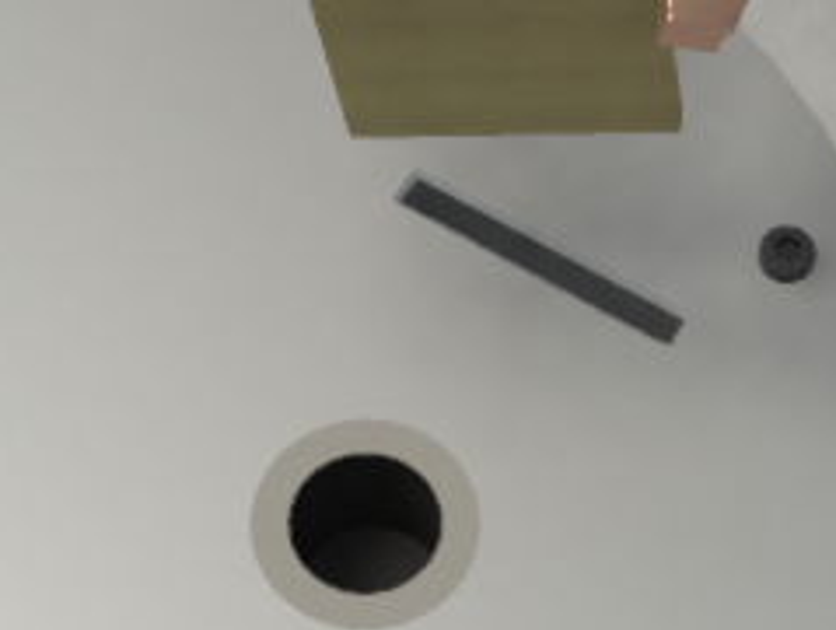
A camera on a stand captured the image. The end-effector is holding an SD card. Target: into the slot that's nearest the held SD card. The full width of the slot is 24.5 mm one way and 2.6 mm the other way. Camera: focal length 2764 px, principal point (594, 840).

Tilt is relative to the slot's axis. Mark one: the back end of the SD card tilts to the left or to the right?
left
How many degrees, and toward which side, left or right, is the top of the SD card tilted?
8 degrees, left
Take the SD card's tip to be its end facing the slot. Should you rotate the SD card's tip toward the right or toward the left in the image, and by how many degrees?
Toward the left, 8°
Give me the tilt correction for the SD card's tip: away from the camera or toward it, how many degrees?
Away from the camera, 5°
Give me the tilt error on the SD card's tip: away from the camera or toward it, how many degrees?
Toward the camera, 5°
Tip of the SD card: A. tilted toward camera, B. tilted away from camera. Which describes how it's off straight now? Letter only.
A
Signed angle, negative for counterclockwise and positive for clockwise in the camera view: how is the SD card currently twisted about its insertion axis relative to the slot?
-27°
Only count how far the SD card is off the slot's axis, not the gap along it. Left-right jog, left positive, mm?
-2.2 mm
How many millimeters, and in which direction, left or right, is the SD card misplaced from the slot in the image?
2.2 mm, left
